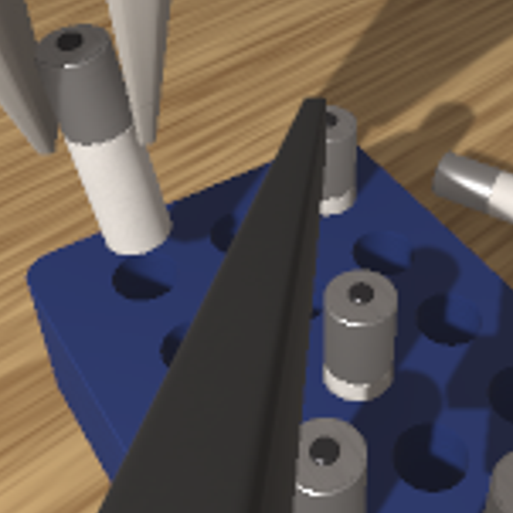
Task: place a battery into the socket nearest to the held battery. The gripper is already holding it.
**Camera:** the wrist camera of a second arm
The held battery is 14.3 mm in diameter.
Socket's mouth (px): (146, 275)
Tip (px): (139, 231)
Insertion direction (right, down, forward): [-0.05, 0.78, 0.62]
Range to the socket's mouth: 22.4 cm
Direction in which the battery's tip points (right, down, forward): [0.07, 0.76, 0.64]
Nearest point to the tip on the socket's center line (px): (138, 232)
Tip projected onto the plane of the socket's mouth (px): (146, 275)
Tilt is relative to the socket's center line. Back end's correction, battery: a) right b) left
a
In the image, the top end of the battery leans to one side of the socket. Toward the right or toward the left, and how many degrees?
Toward the left, 7°
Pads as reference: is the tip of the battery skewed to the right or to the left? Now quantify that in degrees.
Right, 7 degrees
